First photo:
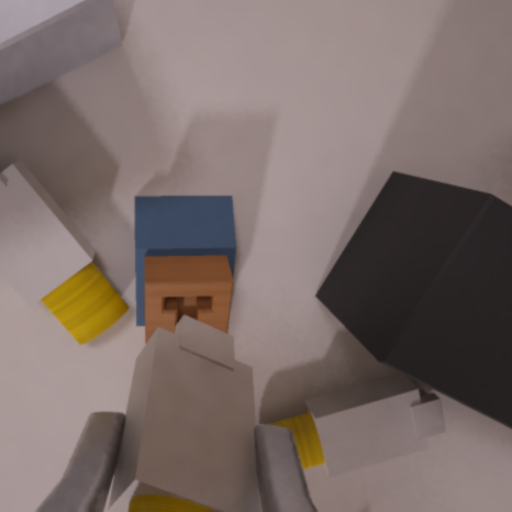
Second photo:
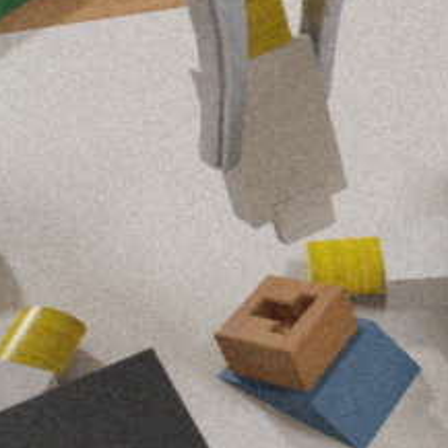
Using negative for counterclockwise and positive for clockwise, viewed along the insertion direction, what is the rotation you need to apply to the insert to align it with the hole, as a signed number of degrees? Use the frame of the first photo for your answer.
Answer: -25.8°
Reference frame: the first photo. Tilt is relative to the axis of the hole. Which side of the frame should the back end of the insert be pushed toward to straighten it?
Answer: Right
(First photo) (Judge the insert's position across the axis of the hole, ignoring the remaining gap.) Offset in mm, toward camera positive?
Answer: 13 mm
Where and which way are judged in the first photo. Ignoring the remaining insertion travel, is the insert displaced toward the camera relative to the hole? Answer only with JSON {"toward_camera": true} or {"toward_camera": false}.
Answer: {"toward_camera": true}
